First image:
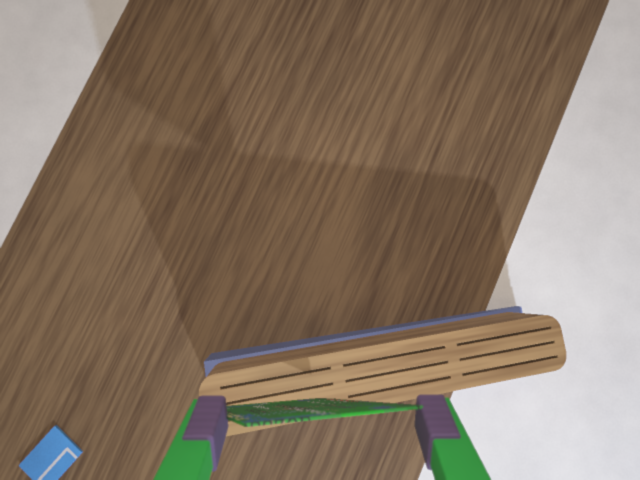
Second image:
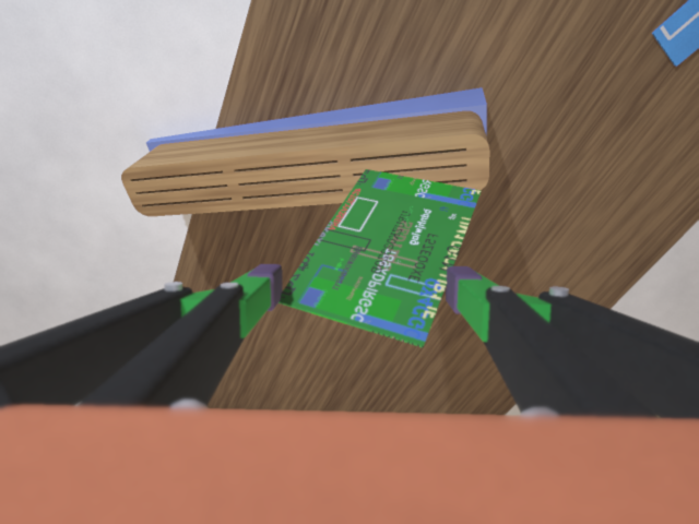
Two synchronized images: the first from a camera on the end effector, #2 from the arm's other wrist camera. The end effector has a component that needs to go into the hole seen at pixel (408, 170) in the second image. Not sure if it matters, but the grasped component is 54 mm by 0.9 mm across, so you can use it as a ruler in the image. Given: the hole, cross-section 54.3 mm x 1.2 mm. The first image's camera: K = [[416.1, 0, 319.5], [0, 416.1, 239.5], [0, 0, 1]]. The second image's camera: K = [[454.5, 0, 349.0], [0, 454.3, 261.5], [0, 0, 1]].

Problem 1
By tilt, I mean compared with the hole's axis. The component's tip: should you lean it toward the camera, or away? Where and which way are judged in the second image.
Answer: away

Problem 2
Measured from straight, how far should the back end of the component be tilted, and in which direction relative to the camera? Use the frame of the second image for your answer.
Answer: 12°, toward the camera

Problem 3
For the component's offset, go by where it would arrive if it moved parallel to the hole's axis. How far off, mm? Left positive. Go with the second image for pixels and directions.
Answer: -6.3 mm

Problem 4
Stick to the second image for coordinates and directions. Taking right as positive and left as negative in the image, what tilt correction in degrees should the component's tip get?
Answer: -15°

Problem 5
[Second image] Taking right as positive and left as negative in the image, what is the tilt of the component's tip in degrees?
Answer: 15°

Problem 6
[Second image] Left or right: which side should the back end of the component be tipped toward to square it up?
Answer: Right

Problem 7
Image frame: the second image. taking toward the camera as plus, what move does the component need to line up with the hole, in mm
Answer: -1.2 mm

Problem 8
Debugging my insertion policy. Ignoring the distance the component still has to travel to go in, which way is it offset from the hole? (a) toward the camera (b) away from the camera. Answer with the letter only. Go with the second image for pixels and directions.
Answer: a

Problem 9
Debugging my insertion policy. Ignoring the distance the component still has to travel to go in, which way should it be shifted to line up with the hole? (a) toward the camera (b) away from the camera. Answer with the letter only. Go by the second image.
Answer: b

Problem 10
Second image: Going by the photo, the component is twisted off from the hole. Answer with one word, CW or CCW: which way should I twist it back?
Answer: CCW
